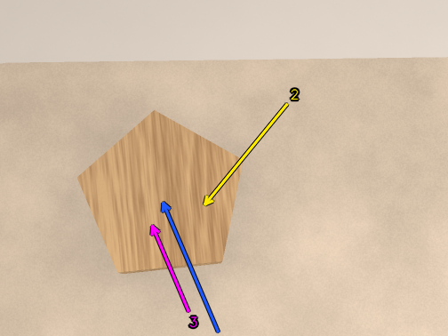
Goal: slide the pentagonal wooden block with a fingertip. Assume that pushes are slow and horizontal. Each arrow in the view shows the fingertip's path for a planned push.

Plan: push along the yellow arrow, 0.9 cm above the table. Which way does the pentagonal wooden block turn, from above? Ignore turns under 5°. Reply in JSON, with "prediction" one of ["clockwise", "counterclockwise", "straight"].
{"prediction": "clockwise"}
